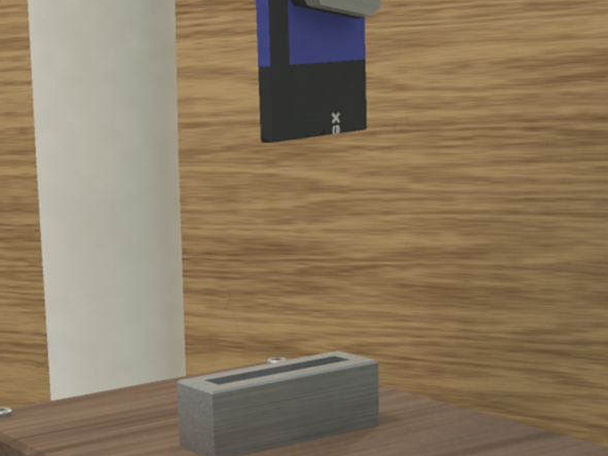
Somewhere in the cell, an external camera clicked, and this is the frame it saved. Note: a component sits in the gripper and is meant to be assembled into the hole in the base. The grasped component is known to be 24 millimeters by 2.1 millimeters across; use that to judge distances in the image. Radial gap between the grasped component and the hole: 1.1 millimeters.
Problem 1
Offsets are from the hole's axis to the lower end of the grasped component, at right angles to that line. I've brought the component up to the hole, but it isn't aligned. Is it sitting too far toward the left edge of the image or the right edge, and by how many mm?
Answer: The right edge, 6.8 mm

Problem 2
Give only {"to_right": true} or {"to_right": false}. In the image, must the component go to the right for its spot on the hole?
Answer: {"to_right": false}

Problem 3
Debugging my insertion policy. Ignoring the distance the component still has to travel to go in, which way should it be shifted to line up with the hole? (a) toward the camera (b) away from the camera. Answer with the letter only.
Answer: b

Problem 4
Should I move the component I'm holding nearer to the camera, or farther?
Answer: I should move it farther.
